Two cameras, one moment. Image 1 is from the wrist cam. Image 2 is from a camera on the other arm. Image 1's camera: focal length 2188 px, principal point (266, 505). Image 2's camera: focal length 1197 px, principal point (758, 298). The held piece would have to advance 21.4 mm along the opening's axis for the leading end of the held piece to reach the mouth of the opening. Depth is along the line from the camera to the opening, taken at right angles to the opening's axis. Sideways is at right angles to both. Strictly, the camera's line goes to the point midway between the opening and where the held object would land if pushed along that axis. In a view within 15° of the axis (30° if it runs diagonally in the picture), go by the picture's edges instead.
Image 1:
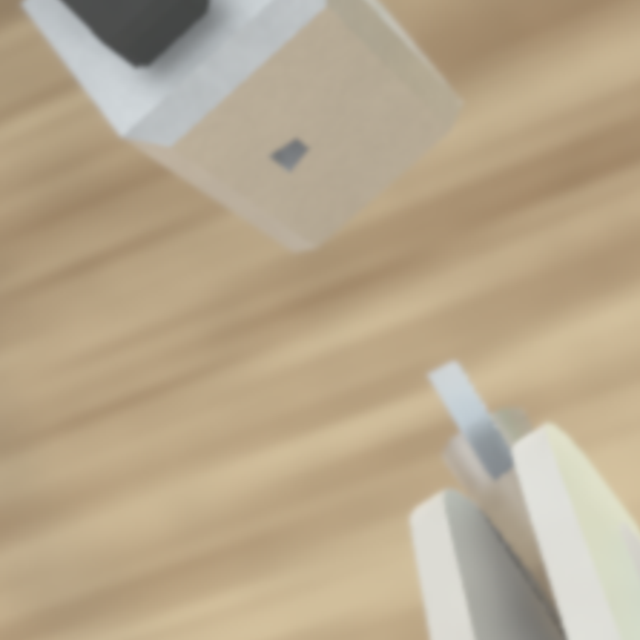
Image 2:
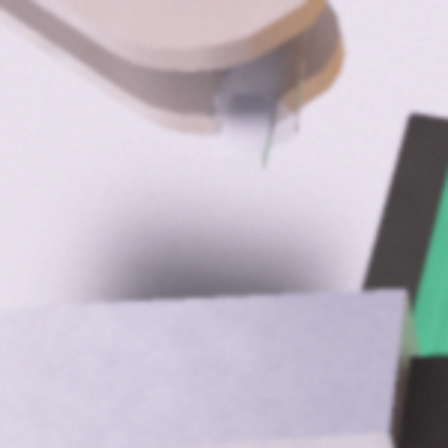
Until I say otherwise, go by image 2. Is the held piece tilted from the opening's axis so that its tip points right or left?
Right
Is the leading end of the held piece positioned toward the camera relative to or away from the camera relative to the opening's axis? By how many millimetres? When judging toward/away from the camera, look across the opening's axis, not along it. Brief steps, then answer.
Image 2: tip at (244, 164), opening at (181, 345)
Image 1: tip at (446, 372), opening at (291, 154)
Let g be the gap along the axis, d the offset away from image 2's camera, and s the offset to the right in image 2
s ≈ 0.8 mm
In image 2 it looks 17.2 mm out along the axis: 0.76 g - 0.66 d = 17.2
In image 1 it looks -1.0 mm across the axis (right is positive): 0.86 d + 0.52 s = -1.0
Solving: g = 21.2 mm, d = -1.6 mm
Answer: Toward, 1.6 mm
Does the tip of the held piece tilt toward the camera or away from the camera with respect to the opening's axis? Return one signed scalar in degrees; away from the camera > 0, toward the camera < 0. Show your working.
Tip at (244, 164)
10 mm back along its center line: (262, 89)
If it were straight, that would be at (263, 99)
The difference has a component of 9.7 px toward the camera
At about 8.18 px/mm, that's 9.7 / 8.18 = 1.2 mm
Its tail end leans asin(1.2 / 10) = 7° that way, so its tip points away from the camera
Answer: 7
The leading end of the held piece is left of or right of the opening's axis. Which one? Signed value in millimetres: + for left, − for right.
-0.8
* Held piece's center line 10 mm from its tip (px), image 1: (513, 484)
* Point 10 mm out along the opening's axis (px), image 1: (364, 247)
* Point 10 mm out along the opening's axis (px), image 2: (206, 259)
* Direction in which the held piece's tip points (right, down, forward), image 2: [0.09, 0.79, -0.61]
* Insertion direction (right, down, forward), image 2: [0.12, 0.71, -0.70]
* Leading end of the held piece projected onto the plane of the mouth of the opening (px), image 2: (196, 334)
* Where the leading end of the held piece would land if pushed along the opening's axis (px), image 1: (286, 169)
